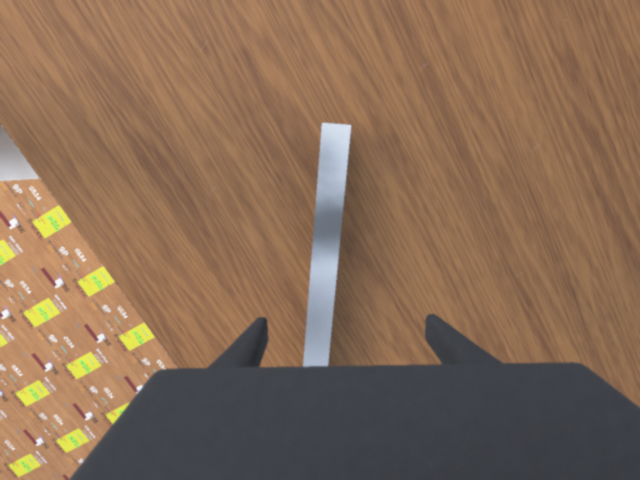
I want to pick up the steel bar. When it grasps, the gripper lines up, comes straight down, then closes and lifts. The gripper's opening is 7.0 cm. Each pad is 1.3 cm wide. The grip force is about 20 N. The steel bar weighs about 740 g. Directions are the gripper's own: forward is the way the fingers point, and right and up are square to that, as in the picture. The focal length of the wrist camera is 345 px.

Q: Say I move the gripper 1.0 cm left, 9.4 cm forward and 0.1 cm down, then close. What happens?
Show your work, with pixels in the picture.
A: Open fingertips: (274, 267) and (372, 266)
Their height above the table: 1.7 cm
Way in: clear.
The fingers overlap it by 1.0 cm from their tips.
Width at the pads: 1.8 cm
Once gripped, the pads press on it about 5° from head-on.
Weight: about 740 g
Center of mass: (323, 266), 0.1 cm horizontally from the middle of where it's gripped
The pads can hold that.
Answer: It's held firmly, and lifts cleanly.

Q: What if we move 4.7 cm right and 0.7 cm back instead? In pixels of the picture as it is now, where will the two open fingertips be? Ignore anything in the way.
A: (375, 336) and (540, 333)

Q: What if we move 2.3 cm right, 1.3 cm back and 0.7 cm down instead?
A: (320, 359) and (490, 356)
